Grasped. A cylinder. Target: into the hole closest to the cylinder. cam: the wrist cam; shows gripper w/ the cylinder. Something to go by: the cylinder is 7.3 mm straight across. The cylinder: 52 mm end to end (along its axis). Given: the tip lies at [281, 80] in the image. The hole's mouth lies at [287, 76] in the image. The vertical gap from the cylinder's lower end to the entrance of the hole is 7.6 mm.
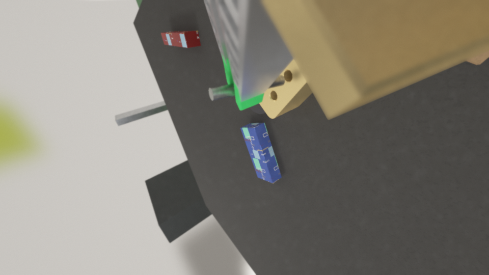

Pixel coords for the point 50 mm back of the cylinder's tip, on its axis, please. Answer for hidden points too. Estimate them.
[214, 93]
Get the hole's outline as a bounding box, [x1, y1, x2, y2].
[283, 70, 291, 82]
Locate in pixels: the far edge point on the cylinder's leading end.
[278, 81]
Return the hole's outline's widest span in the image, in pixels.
12 px
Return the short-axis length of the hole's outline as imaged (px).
9 px
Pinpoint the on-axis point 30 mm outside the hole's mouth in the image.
[255, 87]
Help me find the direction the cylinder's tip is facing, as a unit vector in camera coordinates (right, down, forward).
[0.86, -0.29, 0.41]
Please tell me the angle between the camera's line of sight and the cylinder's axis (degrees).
50 deg
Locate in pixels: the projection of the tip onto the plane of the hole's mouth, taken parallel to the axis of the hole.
[288, 77]
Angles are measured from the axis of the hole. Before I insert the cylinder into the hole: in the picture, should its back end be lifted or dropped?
Dropped
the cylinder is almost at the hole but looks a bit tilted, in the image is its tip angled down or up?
its tip is angled down.
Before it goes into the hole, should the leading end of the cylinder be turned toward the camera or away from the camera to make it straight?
away
